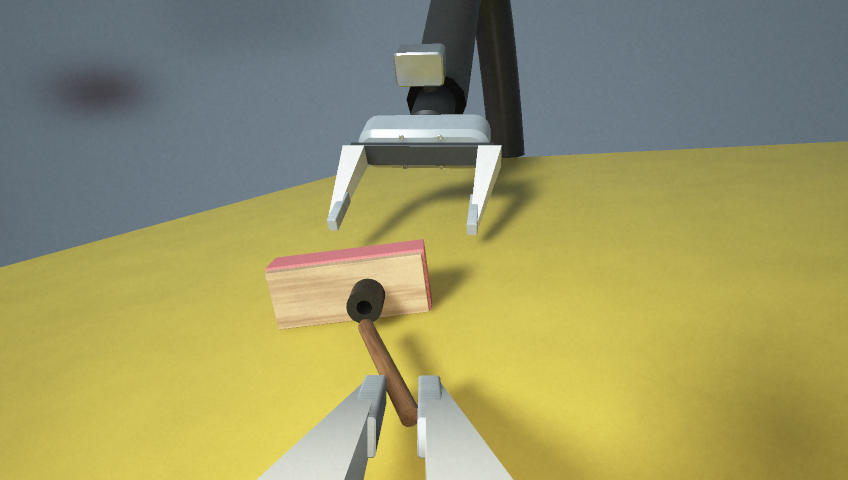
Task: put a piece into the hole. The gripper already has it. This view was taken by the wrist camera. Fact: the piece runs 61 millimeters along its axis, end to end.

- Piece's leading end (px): [365, 326]
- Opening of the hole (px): [364, 307]
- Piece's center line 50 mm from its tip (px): [400, 396]
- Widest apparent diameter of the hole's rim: 16 px
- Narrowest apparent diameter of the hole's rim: 14 px
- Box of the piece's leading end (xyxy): [357, 319, 373, 333]
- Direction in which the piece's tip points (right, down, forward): [-0.34, -0.29, 0.89]
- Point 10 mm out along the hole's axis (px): [361, 316]
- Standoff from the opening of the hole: 0.027 m
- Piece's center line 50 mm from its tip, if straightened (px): [345, 399]
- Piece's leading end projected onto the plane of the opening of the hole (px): [373, 299]
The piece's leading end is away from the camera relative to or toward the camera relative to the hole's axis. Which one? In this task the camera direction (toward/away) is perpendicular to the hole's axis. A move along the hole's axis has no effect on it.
Toward
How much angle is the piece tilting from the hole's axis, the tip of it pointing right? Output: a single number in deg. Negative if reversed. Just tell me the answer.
-20
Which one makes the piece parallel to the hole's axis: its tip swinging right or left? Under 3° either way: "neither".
Right
